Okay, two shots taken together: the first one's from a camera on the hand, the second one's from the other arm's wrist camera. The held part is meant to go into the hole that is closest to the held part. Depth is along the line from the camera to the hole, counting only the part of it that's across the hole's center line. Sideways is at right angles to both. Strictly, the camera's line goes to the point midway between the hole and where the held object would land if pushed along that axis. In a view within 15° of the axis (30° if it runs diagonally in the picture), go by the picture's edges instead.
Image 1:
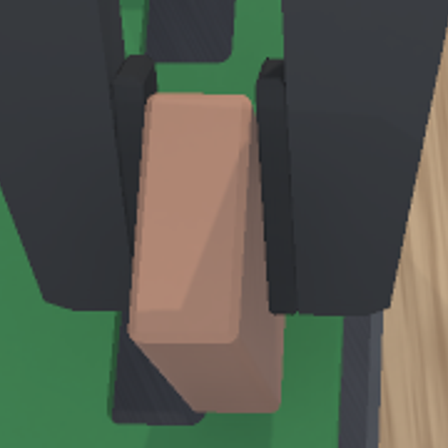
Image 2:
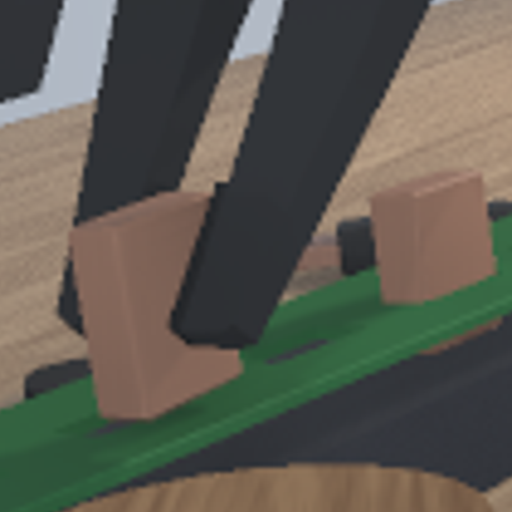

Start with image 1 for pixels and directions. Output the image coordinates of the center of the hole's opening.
(164, 316)

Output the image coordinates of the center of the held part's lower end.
(241, 307)

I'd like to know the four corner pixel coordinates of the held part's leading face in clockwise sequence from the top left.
(210, 211), (284, 212), (274, 407), (197, 406)

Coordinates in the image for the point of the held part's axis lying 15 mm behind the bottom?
(207, 245)

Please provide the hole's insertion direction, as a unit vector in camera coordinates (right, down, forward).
[0.02, 0.29, 0.96]

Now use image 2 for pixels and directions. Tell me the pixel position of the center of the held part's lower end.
(172, 398)

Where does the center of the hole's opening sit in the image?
(128, 412)

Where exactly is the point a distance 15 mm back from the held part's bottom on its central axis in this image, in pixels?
(149, 265)

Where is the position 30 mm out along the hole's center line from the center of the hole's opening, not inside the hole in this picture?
(89, 148)

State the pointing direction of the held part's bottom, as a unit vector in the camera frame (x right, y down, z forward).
[0.19, 0.97, 0.15]

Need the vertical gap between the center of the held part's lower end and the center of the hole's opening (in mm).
1.9

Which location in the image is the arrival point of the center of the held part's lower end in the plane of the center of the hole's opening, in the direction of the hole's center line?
(175, 414)

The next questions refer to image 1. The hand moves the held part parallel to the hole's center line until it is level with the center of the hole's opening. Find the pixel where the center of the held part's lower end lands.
(245, 315)

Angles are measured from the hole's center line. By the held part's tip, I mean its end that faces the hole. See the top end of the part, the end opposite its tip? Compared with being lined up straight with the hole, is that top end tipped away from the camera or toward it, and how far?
Toward the camera, 2 degrees.

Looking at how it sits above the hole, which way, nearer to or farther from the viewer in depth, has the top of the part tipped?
Toward the viewer
